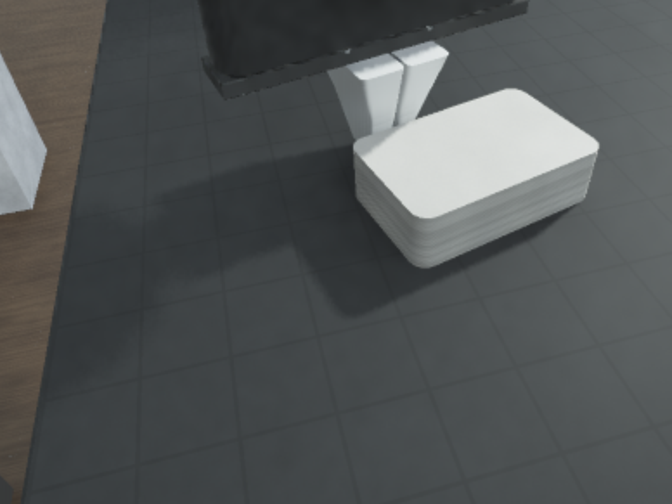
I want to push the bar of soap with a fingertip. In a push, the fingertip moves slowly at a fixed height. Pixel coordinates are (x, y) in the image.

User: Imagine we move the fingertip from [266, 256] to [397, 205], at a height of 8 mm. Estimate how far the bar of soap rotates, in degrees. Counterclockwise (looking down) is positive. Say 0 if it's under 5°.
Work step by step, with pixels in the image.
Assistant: In the image, it goes mostly right.
The center of mass is at [471, 170]. Projected to the push's height, it's at [470, 178].
The push's line passes through the center of mass.
Pushing right, through the center of mass, slides it with almost no turn.
Answer: 0
